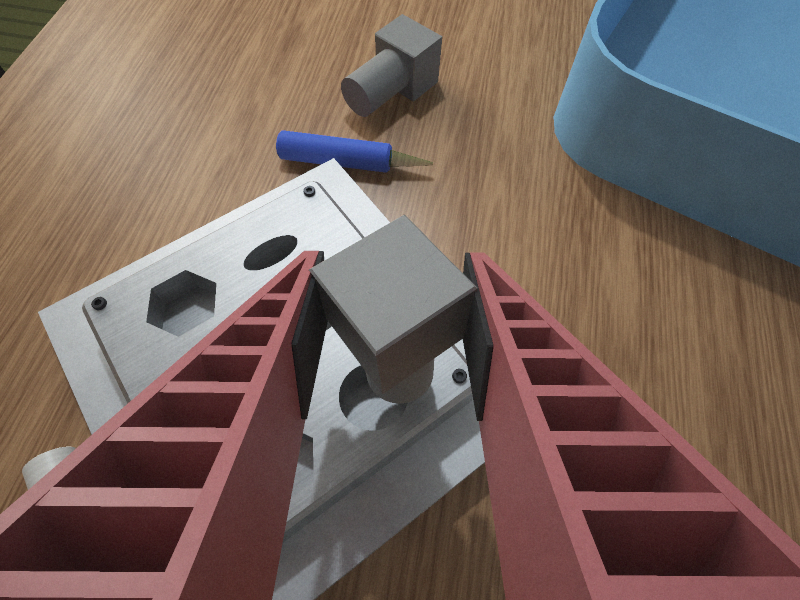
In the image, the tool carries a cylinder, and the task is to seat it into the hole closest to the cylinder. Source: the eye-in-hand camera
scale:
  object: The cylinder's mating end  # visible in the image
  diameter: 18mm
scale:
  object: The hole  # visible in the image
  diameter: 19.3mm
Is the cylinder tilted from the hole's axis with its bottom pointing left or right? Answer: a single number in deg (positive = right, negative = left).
+3
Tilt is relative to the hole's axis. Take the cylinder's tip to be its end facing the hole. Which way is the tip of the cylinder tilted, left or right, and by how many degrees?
Right, 3 degrees
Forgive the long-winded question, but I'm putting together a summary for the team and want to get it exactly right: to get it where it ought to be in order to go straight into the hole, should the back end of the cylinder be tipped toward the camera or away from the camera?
Toward
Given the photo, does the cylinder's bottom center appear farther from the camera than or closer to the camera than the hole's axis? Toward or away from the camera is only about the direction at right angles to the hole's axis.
farther
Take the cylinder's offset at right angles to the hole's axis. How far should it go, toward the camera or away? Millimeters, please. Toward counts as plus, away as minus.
+4 mm
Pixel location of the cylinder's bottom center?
(400, 371)
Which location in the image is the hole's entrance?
(373, 395)
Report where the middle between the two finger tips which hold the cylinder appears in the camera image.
(394, 285)
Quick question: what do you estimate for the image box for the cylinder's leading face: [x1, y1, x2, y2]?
[366, 341, 433, 403]
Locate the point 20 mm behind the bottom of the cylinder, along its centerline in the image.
(396, 336)
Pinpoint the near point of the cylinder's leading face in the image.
(401, 403)
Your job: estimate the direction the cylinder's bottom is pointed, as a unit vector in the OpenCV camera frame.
[0.04, 0.53, 0.85]
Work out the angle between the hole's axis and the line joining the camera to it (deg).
16
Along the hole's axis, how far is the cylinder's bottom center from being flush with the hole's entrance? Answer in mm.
8 mm
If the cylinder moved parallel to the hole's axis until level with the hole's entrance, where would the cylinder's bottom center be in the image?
(399, 380)
